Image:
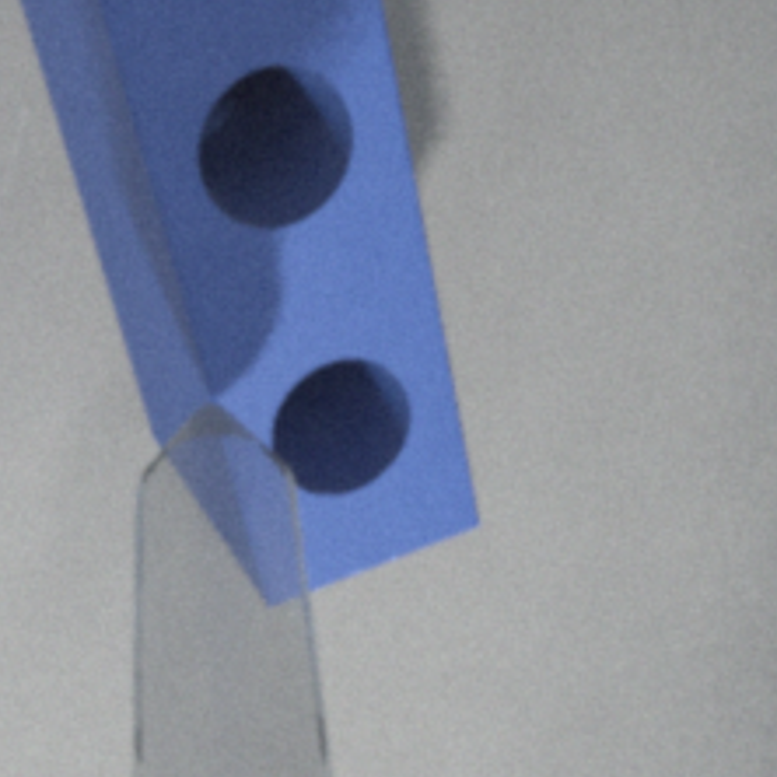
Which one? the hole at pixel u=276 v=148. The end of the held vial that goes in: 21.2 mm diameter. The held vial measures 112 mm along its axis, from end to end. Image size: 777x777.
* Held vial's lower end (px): (211, 418)
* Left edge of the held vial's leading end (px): (192, 417)
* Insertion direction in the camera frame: [-0.23, -0.43, 0.88]
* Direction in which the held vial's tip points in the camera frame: [0.03, -0.61, 0.79]
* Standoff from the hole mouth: 4.5 mm
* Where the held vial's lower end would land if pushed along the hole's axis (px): (202, 406)
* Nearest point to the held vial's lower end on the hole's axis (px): (287, 156)
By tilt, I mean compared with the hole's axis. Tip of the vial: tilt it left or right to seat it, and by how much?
Left by 14.6°
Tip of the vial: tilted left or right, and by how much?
Right by 14.6°
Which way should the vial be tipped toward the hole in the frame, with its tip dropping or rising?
dropping
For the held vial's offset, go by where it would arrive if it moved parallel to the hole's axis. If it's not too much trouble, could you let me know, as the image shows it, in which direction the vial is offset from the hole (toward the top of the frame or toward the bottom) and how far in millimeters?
Toward the bottom of the frame, 36.7 mm
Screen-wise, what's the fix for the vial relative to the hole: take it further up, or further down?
Take it further up on the screen.
